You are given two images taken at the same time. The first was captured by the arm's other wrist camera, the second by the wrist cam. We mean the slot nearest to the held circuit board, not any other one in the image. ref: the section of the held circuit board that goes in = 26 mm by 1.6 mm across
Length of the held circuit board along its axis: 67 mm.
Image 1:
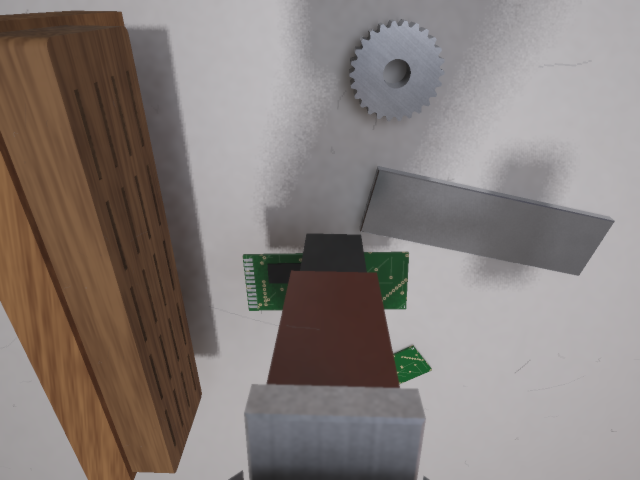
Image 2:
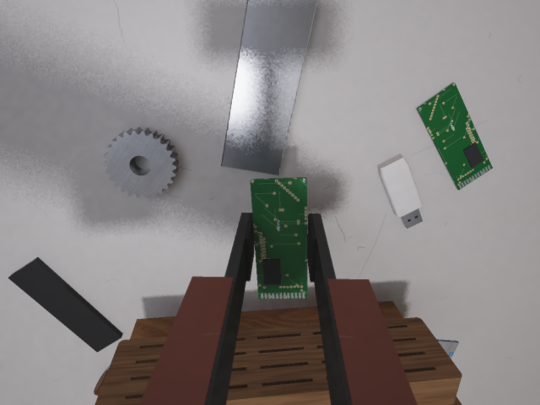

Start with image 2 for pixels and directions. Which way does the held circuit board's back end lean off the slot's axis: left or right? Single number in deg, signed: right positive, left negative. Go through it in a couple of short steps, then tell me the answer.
Leading end at [282, 298]
50 mm back along its center line: [279, 212]
If it were straight, that would be at [284, 212]
The difference has a component of 4.9 px left
At about 2.09 px/mm, that's 4.9 / 2.09 = 2.3 mm
Its back end leans asin(2.3 / 50) = 3° that way, so its leading end points right
Final answer: -3
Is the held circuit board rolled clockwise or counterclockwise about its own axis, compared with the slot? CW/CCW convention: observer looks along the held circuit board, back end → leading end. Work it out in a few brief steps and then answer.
Across its leading end, its midline runs from [258, 298] to [307, 297]
Matched to the slot, that would run from [258, 300] to [306, 295]
So it's rolled about 8° clockwise
Final answer: Clockwise
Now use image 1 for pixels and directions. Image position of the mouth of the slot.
[160, 280]
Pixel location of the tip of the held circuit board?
[246, 283]
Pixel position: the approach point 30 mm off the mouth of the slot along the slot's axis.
[231, 282]
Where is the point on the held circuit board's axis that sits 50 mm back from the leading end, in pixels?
[365, 281]
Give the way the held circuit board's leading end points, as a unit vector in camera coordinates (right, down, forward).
[-1.00, 0.02, 0.04]
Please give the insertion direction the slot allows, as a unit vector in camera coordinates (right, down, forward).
[-1.00, -0.02, 0.02]
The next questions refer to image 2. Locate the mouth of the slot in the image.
[281, 349]
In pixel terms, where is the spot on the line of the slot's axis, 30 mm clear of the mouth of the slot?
[282, 307]
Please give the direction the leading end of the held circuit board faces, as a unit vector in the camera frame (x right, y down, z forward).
[0.04, 0.92, 0.39]
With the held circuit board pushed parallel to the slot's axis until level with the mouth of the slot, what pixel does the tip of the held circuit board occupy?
[281, 349]
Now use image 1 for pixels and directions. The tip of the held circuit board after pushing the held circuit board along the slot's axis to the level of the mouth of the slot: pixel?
[160, 280]
